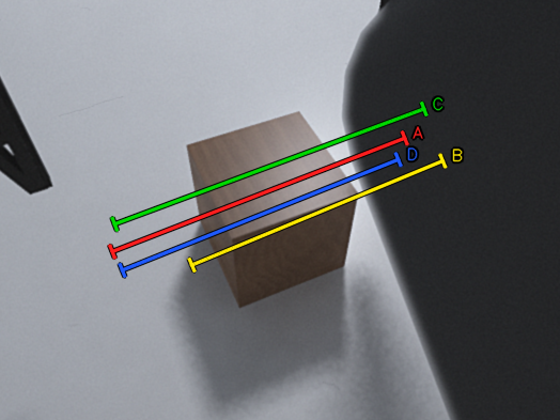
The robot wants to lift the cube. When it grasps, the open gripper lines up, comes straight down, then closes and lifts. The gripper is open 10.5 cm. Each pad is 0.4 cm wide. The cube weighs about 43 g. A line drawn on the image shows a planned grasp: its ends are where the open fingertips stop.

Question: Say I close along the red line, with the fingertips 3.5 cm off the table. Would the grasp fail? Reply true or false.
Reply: false
